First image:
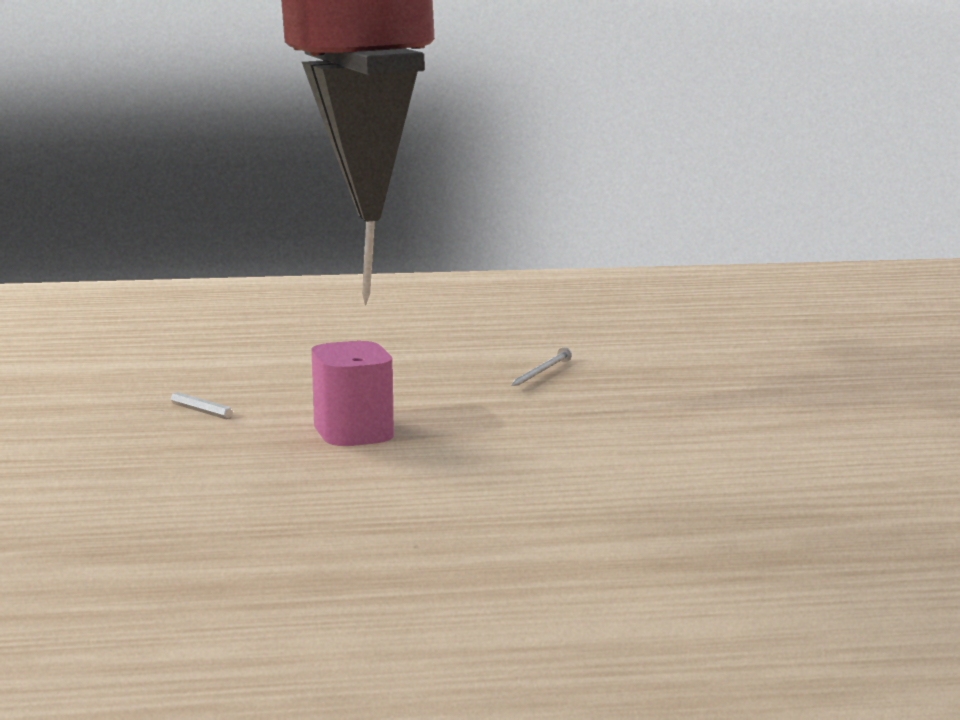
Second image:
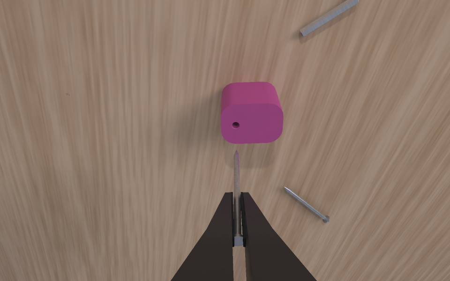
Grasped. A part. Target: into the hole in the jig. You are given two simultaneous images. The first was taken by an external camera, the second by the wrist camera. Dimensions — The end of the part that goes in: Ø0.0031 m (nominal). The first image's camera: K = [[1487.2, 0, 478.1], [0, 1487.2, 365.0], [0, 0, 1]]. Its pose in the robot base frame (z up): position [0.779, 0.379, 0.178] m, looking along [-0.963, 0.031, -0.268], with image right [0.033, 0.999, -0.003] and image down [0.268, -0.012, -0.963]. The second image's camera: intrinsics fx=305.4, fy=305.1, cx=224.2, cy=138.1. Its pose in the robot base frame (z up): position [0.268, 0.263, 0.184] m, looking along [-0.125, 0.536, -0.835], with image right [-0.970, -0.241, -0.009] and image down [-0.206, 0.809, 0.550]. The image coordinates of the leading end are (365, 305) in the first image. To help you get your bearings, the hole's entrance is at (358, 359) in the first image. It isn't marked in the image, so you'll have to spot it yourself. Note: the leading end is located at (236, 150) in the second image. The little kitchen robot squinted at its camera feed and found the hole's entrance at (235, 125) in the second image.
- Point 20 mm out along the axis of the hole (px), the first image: (356, 307)
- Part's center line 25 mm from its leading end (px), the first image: (369, 239)
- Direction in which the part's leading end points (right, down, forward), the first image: [-0.08, 0.96, 0.26]
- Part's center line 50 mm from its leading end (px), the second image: (237, 230)
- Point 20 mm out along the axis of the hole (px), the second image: (236, 144)
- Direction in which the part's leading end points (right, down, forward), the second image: [0.02, -0.62, 0.79]
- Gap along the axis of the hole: 20.5 mm
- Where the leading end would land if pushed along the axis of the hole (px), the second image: (235, 130)
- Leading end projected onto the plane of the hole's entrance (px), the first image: (366, 358)
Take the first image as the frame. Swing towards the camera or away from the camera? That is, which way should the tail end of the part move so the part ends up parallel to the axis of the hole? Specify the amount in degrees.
0 degrees
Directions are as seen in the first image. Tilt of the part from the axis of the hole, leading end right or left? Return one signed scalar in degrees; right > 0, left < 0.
-5
